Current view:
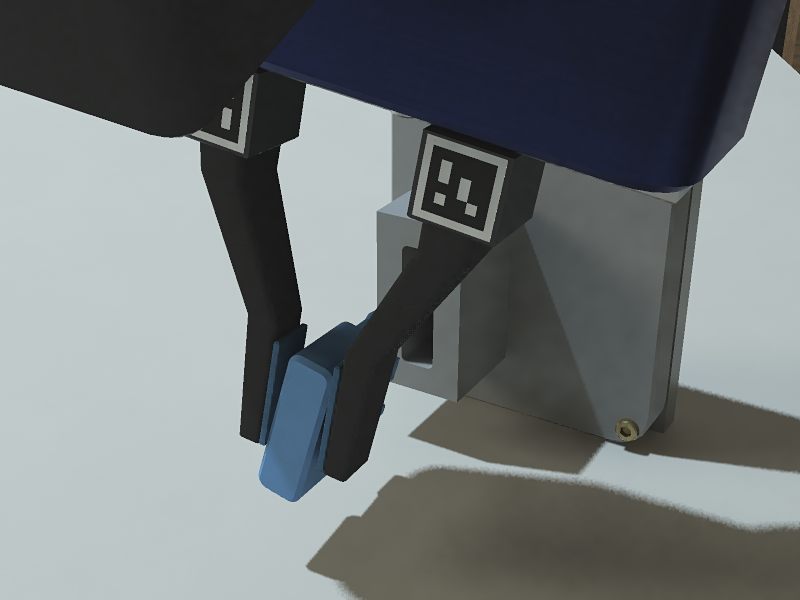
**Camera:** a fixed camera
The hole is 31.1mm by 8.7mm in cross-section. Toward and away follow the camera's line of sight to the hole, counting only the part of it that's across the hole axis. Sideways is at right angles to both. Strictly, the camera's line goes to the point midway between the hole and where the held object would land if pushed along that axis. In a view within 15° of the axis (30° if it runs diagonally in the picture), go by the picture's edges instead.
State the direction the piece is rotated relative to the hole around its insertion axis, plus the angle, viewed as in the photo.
clockwise, 15°
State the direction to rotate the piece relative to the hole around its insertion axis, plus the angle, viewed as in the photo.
counterclockwise, 15°
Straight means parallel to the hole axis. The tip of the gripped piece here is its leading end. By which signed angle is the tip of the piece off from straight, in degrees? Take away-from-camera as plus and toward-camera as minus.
+6°
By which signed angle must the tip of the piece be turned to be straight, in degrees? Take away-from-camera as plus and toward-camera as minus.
-6°
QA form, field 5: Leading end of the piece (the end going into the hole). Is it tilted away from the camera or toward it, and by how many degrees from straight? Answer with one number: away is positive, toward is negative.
6°
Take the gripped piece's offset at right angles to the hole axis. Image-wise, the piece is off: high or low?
Low
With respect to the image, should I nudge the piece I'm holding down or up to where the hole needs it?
up
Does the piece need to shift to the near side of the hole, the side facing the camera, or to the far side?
near
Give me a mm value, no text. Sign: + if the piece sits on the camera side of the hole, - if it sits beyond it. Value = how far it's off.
-5
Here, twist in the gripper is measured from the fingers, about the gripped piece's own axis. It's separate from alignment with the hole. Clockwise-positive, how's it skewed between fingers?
+6°
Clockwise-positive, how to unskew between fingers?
-6°
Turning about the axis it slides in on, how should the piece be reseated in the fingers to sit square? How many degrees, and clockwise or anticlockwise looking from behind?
6 degrees anticlockwise
